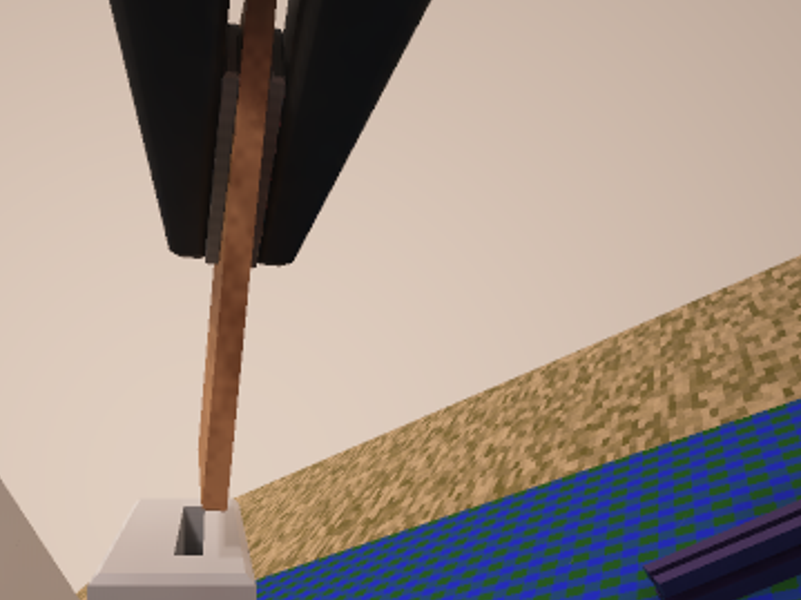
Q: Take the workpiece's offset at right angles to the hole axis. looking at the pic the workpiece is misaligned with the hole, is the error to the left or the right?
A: to the right
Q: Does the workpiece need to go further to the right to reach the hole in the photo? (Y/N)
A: N
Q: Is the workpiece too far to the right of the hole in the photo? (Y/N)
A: Y
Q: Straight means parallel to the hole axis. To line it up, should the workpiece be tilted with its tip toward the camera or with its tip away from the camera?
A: Tilt it 6° with its tip toward the camera.
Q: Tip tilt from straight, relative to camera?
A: 6° away from the camera.
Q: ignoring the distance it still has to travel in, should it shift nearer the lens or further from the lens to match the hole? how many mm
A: further from the lens, 2.5 mm
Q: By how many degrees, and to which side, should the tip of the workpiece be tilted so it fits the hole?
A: 5° to the right
